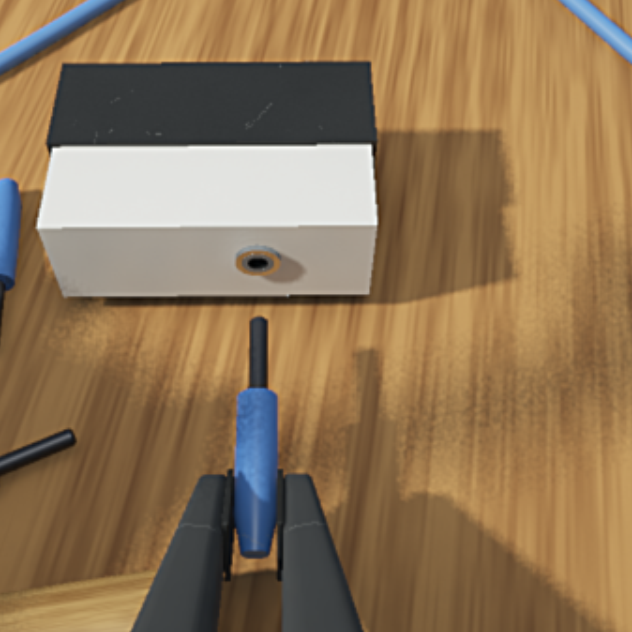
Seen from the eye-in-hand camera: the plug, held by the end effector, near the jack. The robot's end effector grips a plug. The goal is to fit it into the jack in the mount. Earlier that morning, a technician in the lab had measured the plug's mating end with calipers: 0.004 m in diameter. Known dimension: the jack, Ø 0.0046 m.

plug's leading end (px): [259, 319]
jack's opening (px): [257, 263]
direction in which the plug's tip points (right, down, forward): [-0.01, -0.81, 0.59]
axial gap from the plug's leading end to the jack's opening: 14.4 mm
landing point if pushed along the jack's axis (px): [260, 263]
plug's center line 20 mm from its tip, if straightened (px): [257, 406]
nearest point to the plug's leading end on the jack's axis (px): [256, 319]
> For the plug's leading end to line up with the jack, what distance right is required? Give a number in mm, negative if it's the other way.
-0.5
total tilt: 0 deg
